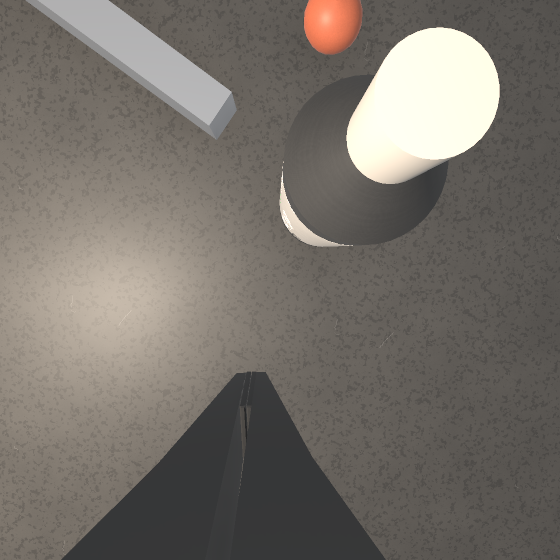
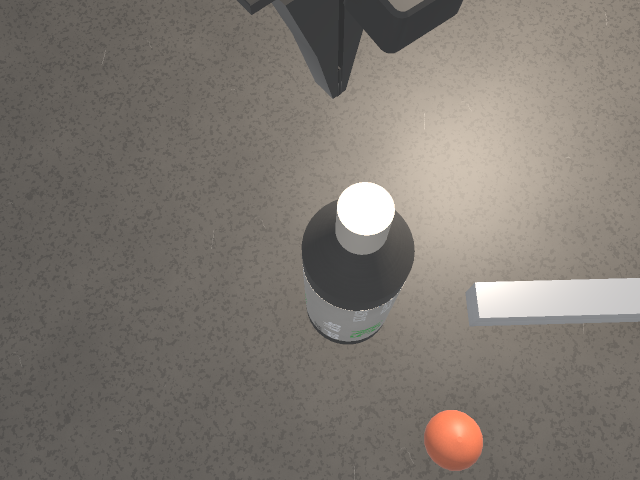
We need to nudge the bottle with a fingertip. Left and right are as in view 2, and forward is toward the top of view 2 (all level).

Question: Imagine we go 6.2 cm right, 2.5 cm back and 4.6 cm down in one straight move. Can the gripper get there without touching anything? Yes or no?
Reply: Yes
